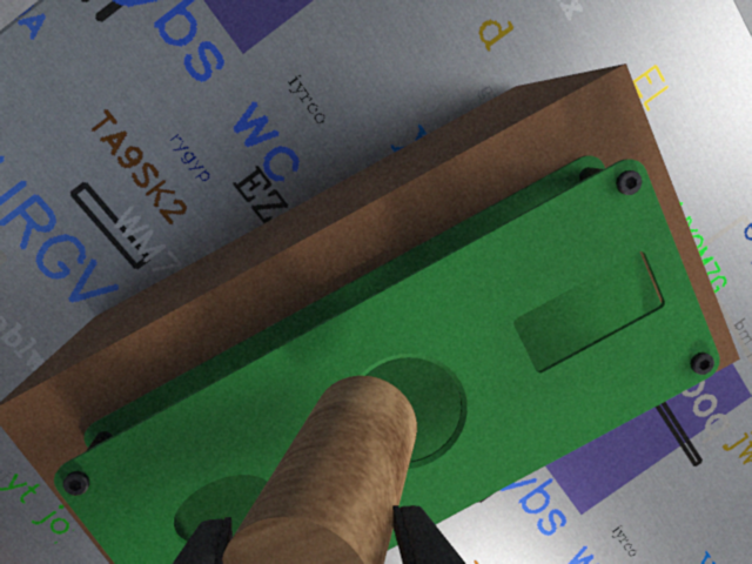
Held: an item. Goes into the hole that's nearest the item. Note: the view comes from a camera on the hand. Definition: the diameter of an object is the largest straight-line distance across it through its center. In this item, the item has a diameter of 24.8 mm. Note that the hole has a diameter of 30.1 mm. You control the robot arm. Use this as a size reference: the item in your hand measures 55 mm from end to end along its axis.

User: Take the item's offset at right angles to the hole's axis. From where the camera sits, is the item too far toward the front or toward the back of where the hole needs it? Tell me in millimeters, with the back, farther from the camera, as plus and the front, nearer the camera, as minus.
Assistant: -7 mm
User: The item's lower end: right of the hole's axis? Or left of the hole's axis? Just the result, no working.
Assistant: Left
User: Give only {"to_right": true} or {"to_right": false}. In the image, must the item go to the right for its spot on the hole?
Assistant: {"to_right": true}
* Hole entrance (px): (406, 412)
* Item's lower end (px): (364, 423)
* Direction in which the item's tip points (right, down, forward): [0.18, -0.25, 0.95]
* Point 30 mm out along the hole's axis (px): (428, 473)
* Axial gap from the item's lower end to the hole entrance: 12 mm
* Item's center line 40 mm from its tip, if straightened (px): (386, 526)
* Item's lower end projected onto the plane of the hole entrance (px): (360, 402)
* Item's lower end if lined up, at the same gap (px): (414, 434)
